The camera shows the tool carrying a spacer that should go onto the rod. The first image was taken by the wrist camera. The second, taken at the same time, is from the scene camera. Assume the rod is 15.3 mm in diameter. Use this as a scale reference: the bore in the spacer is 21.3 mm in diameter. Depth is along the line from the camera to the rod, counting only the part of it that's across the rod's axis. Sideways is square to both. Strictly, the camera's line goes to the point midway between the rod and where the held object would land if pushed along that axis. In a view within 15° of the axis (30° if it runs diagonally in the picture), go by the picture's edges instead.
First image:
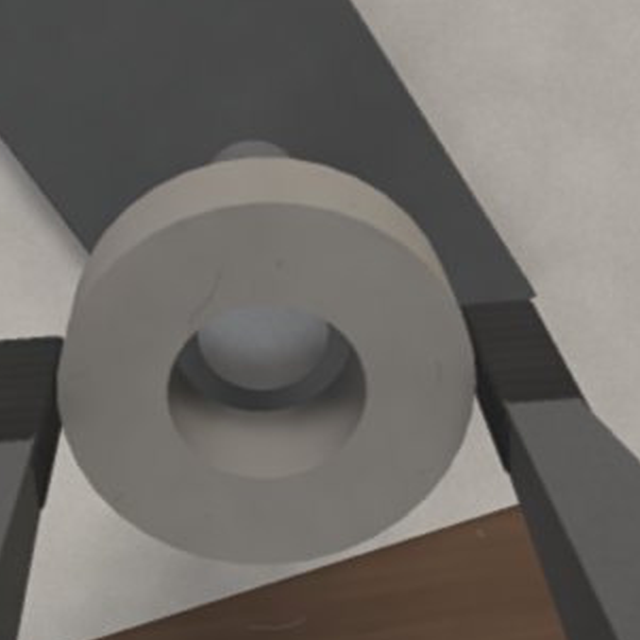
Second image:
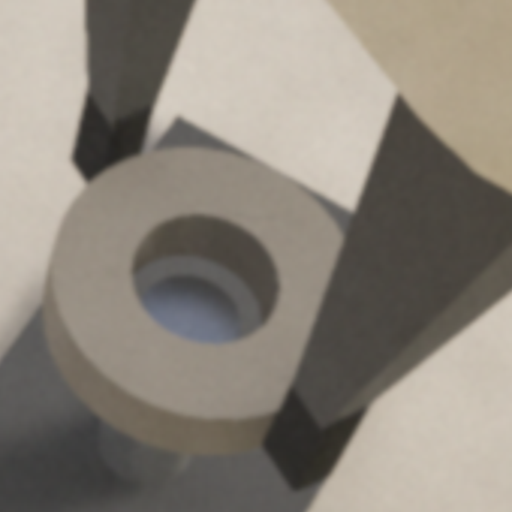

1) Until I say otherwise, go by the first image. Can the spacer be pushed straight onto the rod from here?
Yes. It's lined up and straight, so push it straight on.
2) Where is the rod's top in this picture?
[263, 333]
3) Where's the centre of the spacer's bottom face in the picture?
[262, 333]
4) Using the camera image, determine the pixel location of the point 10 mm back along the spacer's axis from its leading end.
[266, 380]
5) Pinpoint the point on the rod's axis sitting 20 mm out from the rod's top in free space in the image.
[270, 434]
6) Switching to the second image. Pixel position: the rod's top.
[189, 319]
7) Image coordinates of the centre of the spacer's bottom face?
[190, 318]
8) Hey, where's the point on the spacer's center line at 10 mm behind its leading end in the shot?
[202, 286]
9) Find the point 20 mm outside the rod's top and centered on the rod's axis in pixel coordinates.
[213, 253]
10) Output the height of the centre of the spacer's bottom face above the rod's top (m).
0.0003 m
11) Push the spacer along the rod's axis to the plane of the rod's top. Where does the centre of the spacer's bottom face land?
[190, 318]
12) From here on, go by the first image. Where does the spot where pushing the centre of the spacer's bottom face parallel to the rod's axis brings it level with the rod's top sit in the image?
[262, 332]
